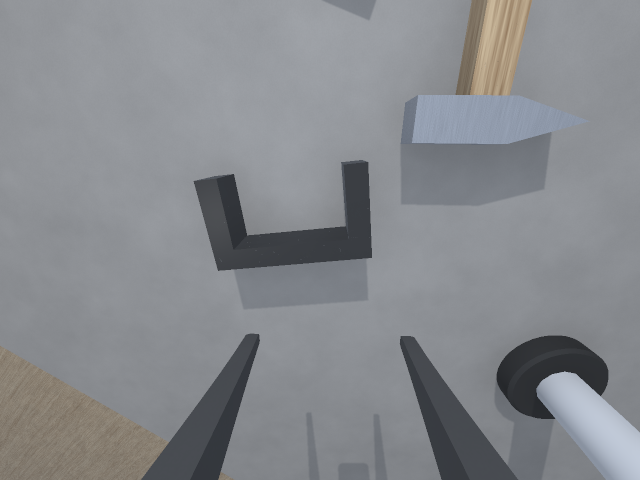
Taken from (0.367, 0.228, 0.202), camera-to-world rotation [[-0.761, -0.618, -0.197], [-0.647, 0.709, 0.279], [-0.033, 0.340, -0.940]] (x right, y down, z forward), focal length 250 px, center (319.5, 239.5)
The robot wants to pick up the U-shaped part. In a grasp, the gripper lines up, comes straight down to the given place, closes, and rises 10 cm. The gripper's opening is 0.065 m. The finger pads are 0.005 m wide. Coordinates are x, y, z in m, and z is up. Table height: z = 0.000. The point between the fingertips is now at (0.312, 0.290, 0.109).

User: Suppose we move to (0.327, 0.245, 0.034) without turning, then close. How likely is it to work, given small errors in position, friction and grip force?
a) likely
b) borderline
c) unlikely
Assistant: b
